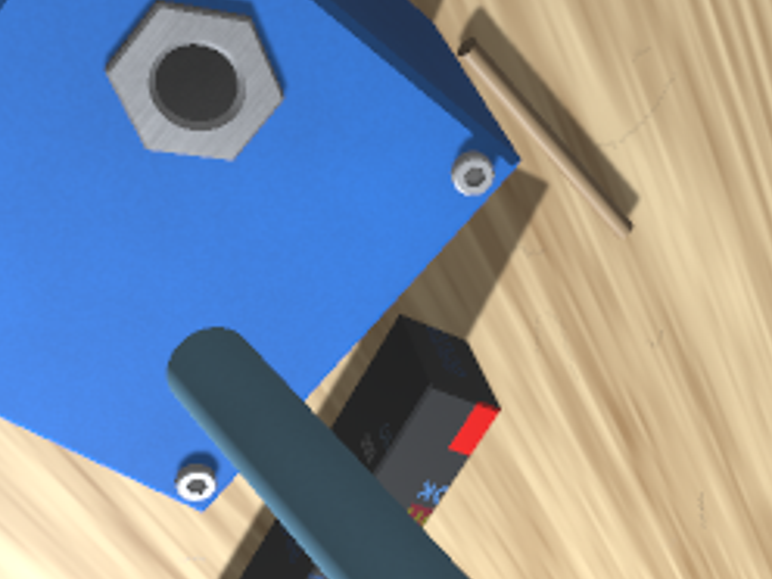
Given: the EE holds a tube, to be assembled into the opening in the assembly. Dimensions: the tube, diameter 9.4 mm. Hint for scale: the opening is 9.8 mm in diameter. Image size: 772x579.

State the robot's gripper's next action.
Swing the tube's tail end 16° left, pivoting on its leading end. Shift the tube 7.4 mm right and 8.8 mm to the near side. Then slide it straight in.
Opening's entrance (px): [198, 86]
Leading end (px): [210, 367]
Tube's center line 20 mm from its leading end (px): [299, 467]
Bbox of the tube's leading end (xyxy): [166, 327, 252, 406]
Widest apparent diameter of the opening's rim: 84 px
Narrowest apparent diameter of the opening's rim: 76 px
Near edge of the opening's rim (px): [187, 47]
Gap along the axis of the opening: 46.4 mm
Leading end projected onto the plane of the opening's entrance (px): [156, 163]
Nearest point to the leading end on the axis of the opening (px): [261, 279]
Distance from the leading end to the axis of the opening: 11.5 mm
